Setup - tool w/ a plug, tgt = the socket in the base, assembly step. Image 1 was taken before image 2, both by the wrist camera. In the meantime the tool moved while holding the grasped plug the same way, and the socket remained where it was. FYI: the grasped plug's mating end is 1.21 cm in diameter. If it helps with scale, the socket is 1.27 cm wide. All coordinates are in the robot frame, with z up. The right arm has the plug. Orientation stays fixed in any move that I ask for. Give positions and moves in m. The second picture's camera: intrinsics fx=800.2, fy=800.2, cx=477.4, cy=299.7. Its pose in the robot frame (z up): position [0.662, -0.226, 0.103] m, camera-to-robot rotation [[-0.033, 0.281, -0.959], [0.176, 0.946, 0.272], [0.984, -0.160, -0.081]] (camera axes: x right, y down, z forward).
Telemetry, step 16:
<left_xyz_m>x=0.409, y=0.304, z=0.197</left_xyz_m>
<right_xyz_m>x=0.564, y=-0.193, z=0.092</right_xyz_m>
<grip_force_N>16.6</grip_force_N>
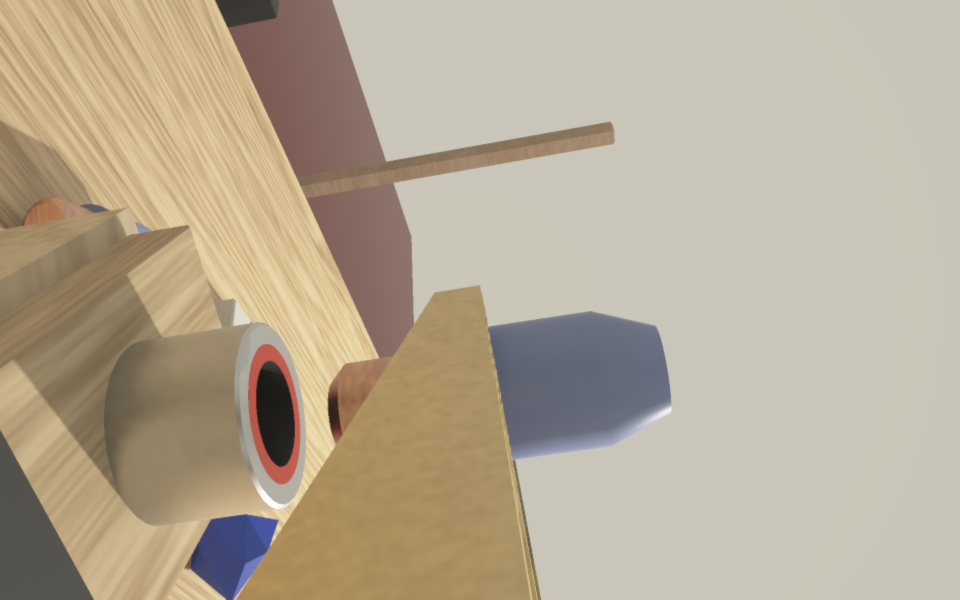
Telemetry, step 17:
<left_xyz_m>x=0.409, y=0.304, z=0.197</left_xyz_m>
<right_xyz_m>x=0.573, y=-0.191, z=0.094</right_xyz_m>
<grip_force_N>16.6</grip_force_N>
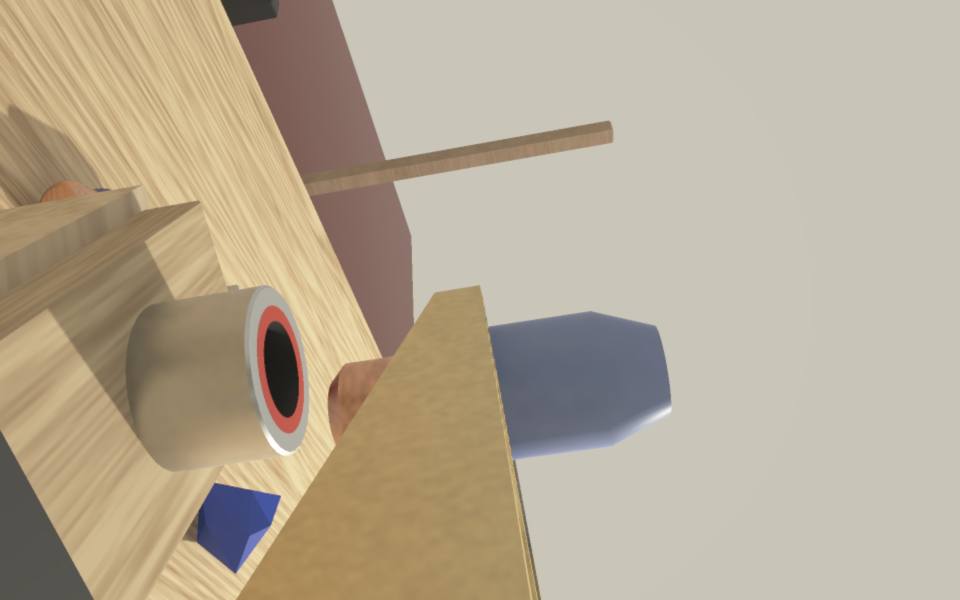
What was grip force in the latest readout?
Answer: 16.6 N
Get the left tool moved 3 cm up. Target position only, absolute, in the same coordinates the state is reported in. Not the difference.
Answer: x=0.409, y=0.304, z=0.227
